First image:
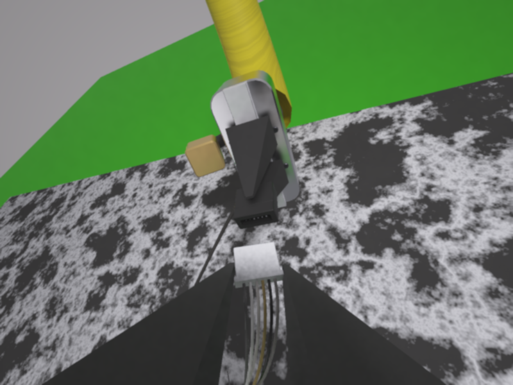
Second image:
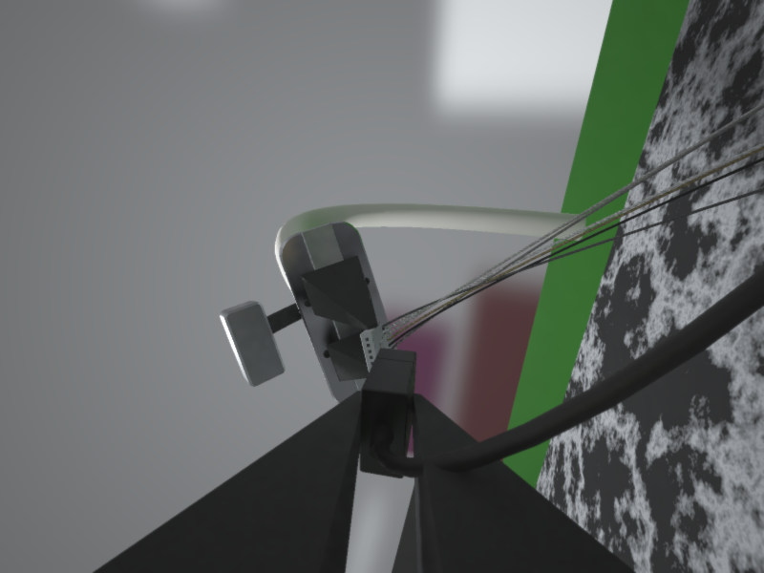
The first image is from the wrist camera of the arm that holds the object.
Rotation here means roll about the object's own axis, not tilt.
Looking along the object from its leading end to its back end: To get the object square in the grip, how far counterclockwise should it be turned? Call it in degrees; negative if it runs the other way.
3
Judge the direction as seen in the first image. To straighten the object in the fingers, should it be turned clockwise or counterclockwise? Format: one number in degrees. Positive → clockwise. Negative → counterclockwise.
3
